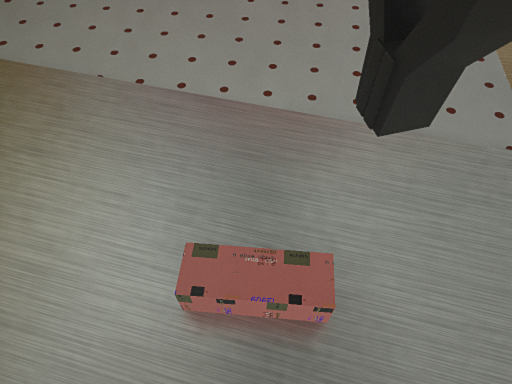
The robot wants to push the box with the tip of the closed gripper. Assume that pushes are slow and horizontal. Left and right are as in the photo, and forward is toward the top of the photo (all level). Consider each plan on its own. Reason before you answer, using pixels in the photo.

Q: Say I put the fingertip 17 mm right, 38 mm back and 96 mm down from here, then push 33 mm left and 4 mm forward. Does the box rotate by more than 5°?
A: Center of mass: (256, 282)
Path: (384, 294) to (322, 287)
Looking along the push, its line passes 1 mm left of the center of mass.
That leaves almost no lever to turn it.
Answer: No

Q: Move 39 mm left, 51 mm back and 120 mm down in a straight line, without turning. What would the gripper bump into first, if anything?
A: Path of the gripper's tip: (391, 112) to (279, 331)
Height above the table: 114 mm to -6 mm
After 100 mm, a finger hits the box at (277, 282).
Answer: The box

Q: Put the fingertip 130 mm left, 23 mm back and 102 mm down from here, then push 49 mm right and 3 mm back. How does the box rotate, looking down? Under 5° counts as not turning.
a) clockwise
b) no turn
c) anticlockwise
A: Center of mass: (256, 282)
Path: (123, 272) to (208, 277)
Looking along the push, its line passes 2 mm left of the center of mass.
That leaves almost no lever to turn it.
Answer: b

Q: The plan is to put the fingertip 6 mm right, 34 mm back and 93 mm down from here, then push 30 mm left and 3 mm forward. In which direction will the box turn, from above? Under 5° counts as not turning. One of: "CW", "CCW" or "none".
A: Center of mass: (256, 282)
Path: (363, 285) to (307, 281)
The line of the push goes through the center of mass.
That leaves almost no lever to turn it.
Answer: none

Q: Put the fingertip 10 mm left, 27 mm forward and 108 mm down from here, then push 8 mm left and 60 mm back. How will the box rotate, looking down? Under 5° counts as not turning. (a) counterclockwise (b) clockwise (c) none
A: Center of mass: (256, 282)
Path: (319, 206) to (315, 292)
Looking along the push, its line passes 34 mm left of the center of mass.
Pushing on the left turns it clockwise.
Answer: b

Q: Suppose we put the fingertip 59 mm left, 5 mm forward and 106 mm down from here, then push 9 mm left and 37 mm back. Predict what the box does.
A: Center of mass: (256, 282)
Path: (246, 233) to (230, 290)
Looking along the push, its line passes 14 mm right of the center of mass.
Pushing on the right turns it counterclockwise.
Answer: It slides, and turns counterclockwise by about 30° (seen from above).

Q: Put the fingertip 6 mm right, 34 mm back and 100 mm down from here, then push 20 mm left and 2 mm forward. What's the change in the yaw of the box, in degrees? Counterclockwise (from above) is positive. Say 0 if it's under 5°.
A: Center of mass: (256, 282)
Path: (362, 290) to (325, 287)
The line of the push goes through the center of mass.
That leaves almost no lever to turn it.
Answer: 0
